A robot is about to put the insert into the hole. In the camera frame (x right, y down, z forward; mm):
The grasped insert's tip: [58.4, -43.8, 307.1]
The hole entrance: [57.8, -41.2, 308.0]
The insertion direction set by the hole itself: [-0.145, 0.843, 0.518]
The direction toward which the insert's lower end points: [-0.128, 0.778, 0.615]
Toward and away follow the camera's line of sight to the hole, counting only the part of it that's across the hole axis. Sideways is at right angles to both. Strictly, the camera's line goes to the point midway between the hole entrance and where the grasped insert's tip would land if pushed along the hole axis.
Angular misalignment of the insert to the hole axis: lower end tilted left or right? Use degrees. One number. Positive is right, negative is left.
-1
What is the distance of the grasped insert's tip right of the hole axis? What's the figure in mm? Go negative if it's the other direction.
0
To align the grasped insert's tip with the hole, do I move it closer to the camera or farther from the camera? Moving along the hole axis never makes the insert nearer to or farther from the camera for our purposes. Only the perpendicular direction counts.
closer
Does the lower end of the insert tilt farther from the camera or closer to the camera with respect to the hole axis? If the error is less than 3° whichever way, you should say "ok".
farther
